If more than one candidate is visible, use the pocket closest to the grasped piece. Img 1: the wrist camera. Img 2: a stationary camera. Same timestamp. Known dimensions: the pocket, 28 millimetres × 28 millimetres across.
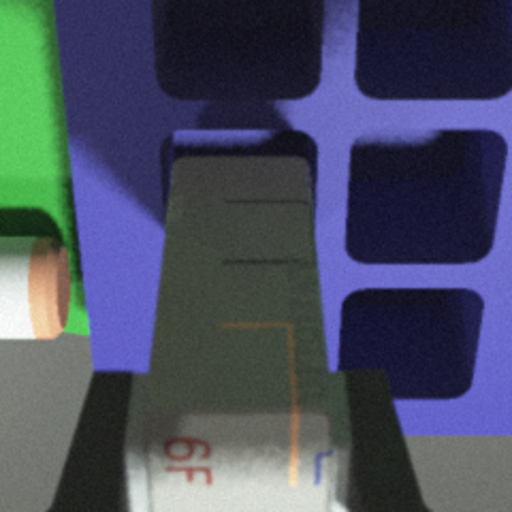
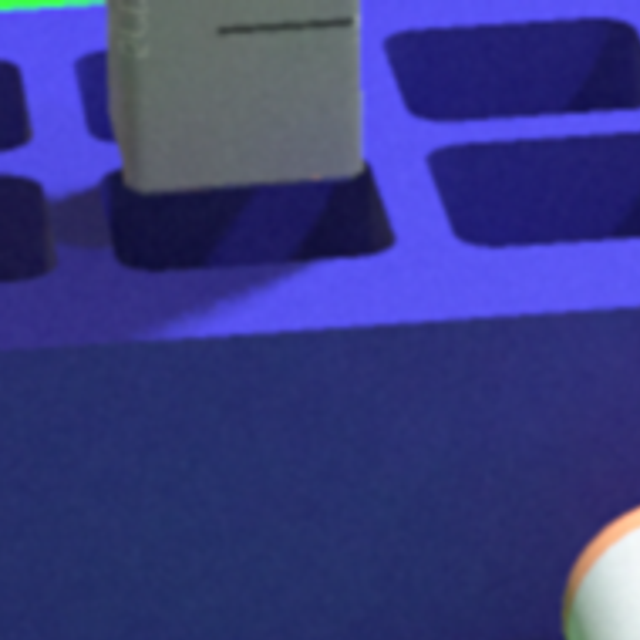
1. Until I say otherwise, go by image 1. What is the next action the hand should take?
It's lined up and straight, so guide it straight in.
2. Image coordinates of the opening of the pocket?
x=239, y=200
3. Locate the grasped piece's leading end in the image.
x=241, y=214
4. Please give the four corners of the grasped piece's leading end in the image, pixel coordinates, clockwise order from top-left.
x=176, y=158, x=304, y=158, x=301, y=266, x=181, y=266
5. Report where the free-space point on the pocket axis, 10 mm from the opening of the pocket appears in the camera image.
x=239, y=228
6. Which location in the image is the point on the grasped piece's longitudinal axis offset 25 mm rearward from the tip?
x=240, y=294
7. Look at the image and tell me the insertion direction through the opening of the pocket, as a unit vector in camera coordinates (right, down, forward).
[-0.02, -0.57, 0.82]
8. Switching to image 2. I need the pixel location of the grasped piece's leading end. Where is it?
x=233, y=145
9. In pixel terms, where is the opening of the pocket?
x=245, y=210
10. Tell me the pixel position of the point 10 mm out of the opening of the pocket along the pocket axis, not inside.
x=243, y=114
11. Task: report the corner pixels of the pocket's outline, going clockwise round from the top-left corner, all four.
x=94, y=167, x=365, y=149, x=402, y=255, x=118, y=275
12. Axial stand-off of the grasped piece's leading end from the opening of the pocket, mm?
7 mm
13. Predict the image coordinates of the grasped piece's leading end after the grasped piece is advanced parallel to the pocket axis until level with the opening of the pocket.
x=235, y=209
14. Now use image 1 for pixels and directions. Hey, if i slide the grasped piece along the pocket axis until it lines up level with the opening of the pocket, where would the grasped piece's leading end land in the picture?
x=241, y=195
